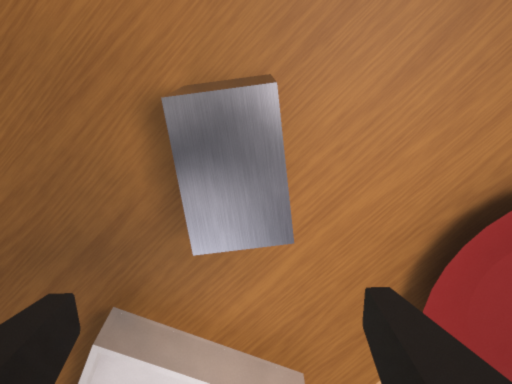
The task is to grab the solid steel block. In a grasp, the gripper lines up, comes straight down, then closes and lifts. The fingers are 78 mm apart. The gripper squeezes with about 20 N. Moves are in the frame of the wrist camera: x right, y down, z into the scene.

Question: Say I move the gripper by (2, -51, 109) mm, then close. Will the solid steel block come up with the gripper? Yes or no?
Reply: Yes
